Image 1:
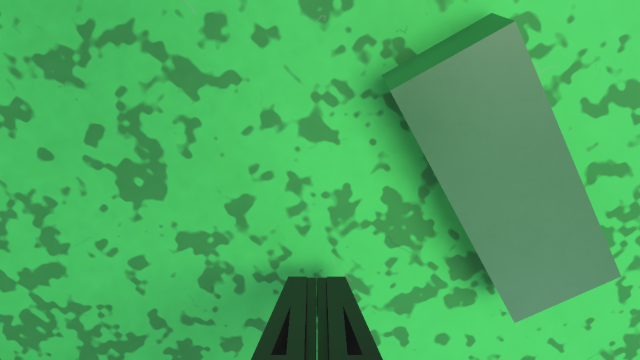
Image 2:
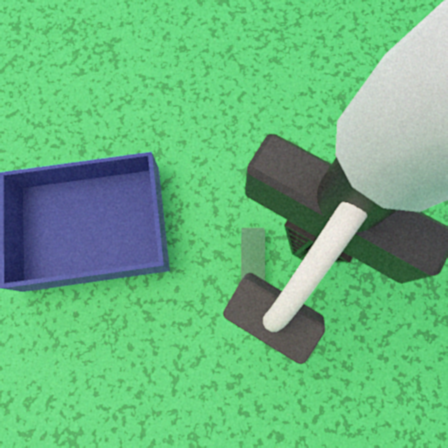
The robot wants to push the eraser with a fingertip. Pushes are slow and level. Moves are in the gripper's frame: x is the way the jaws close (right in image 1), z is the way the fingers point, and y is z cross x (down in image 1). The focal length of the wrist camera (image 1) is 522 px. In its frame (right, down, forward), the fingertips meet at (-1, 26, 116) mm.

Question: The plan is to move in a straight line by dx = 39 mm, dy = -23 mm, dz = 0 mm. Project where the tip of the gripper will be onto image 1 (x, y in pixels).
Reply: (505, 204)

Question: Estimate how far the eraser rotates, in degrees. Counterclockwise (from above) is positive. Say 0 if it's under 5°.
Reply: 23
